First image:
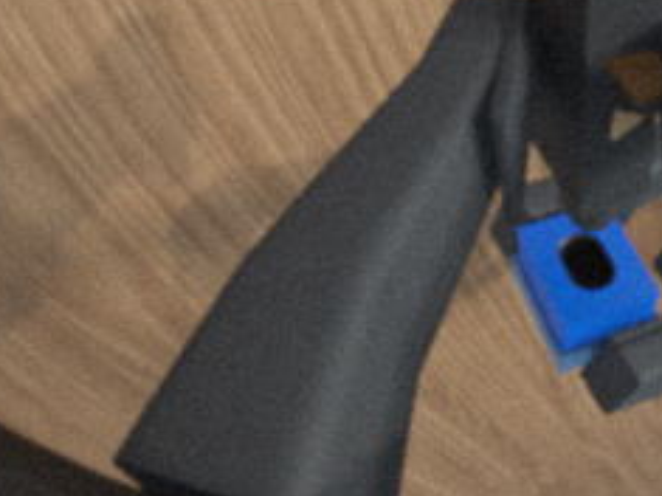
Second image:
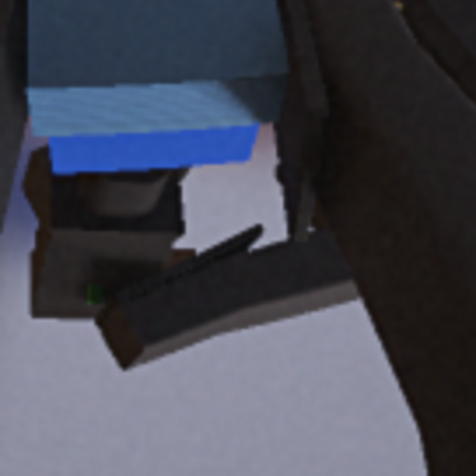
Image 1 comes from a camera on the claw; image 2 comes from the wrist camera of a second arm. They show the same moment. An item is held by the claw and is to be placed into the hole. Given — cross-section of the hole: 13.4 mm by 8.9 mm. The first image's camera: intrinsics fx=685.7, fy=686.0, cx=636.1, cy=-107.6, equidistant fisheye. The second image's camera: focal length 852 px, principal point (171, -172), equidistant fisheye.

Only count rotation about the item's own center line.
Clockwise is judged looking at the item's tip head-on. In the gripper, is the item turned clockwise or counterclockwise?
Clockwise
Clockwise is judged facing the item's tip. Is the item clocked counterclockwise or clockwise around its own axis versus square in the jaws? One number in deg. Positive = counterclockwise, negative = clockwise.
-27
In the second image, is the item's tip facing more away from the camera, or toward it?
Toward
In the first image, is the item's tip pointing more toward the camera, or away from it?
Away
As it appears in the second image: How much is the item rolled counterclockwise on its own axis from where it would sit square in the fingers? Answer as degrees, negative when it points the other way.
-27
